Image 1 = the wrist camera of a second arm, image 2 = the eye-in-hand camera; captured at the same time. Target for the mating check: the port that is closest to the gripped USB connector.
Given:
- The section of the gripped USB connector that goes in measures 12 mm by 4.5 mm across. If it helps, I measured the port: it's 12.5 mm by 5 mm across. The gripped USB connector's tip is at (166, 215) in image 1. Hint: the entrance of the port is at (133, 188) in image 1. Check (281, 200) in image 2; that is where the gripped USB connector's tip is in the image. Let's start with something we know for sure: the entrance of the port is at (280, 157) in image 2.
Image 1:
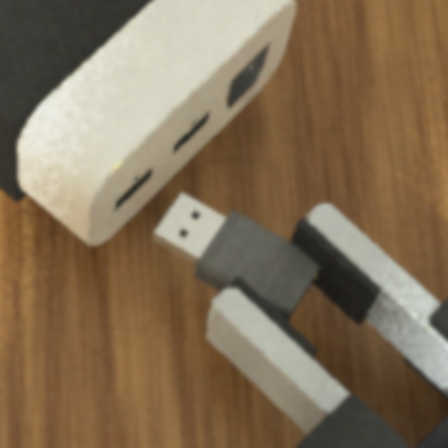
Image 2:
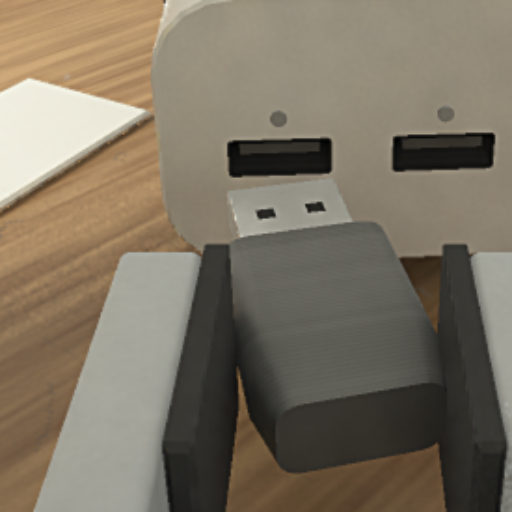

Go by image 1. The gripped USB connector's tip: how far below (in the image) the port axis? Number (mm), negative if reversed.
0
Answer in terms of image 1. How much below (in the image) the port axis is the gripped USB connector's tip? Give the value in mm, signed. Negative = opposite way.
0
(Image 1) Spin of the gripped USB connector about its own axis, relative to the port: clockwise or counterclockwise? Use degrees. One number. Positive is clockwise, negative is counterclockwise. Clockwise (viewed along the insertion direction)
0
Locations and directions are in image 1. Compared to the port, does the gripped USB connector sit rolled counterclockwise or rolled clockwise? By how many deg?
0°
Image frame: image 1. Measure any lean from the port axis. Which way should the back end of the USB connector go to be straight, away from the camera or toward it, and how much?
Toward the camera, 4 degrees.
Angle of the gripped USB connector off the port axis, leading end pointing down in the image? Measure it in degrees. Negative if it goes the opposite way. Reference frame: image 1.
9
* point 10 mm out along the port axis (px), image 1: (167, 216)
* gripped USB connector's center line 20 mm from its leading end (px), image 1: (243, 260)
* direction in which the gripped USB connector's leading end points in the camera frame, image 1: [-0.85, -0.51, 0.15]
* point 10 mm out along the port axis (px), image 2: (281, 201)
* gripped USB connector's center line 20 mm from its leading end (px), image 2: (320, 311)
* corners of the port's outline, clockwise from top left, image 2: (226, 140), (331, 137), (332, 173), (228, 177)
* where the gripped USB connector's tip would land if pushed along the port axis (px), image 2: (280, 156)
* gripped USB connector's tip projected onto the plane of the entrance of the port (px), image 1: (133, 188)
